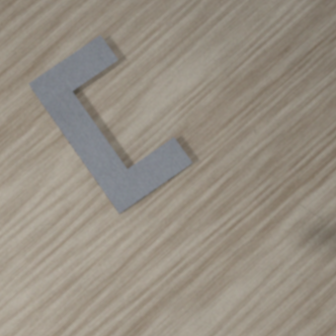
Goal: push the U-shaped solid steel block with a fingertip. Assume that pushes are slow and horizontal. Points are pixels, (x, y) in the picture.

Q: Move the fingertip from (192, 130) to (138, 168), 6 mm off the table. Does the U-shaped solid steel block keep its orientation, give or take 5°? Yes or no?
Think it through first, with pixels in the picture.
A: In the picture, it goes mostly left.
The center of mass is at (101, 130).
The push's line passes below the center of mass.
Pushing left, below the center of mass, turns it clockwise.
Answer: No
